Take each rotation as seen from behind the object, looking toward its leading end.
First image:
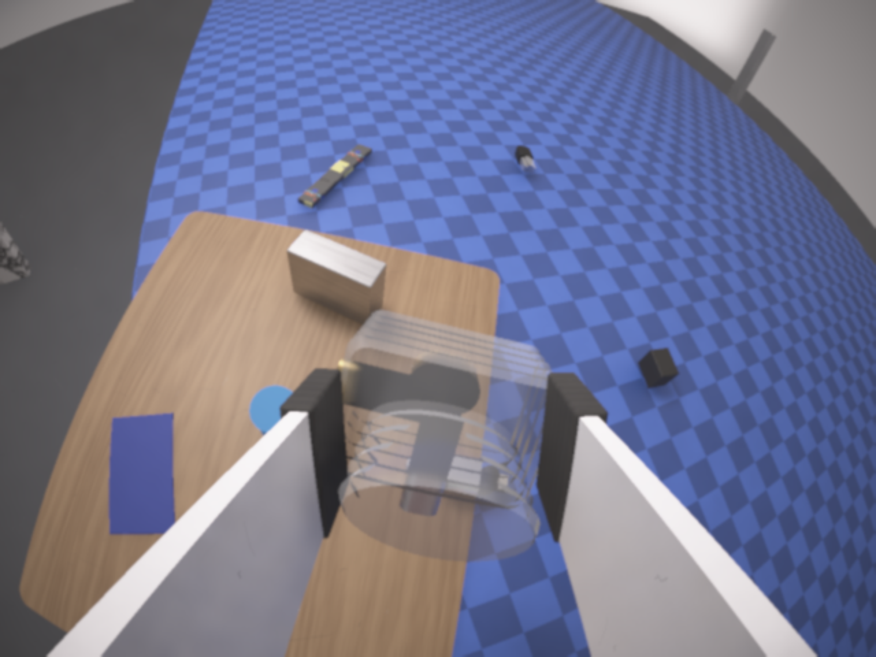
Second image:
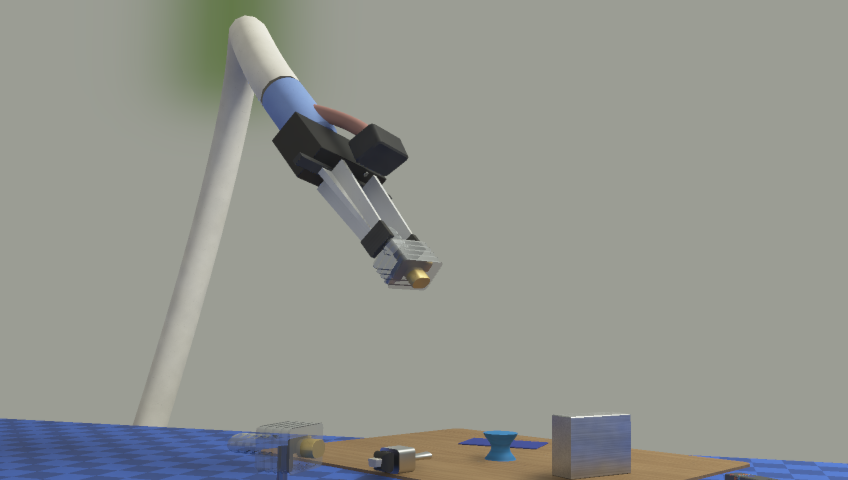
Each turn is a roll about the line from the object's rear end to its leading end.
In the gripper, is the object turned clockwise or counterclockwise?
Clockwise

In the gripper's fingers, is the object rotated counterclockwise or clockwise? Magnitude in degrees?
Clockwise, 13°
